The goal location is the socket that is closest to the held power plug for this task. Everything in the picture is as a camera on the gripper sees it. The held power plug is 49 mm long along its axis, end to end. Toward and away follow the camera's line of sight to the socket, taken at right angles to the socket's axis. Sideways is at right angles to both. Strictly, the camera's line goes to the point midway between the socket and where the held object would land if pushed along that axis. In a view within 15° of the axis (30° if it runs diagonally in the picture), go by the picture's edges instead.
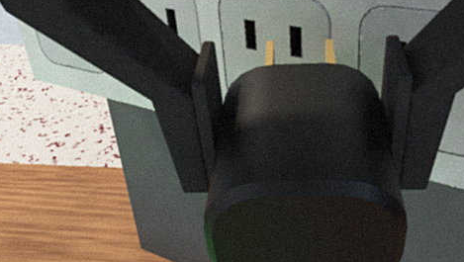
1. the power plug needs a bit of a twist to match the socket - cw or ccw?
ccw
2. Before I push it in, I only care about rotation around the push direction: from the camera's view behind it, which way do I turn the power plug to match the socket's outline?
Counterclockwise
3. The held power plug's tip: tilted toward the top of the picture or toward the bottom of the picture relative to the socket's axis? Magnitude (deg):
Up, 24 deg
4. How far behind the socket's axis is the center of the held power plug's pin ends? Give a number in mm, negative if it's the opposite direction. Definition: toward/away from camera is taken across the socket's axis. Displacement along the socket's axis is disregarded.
-10
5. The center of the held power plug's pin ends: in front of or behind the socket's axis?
In front
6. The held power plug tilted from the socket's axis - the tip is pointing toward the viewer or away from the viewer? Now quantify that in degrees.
Away, 13 deg
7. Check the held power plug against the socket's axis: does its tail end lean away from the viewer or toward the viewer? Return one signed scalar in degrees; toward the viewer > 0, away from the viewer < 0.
13
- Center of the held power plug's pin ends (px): (300,70)
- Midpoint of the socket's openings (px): (273,57)
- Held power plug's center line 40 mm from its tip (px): (303,206)
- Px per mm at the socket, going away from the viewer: 3.2
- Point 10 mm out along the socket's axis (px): (253,73)
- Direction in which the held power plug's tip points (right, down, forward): [0.03, -0.60, 0.80]
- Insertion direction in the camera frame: [0.48, -0.44, 0.76]
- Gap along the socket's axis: 8 mm
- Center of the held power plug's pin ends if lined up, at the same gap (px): (256,70)
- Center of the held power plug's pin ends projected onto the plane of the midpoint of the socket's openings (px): (315,56)
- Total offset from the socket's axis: 12 mm
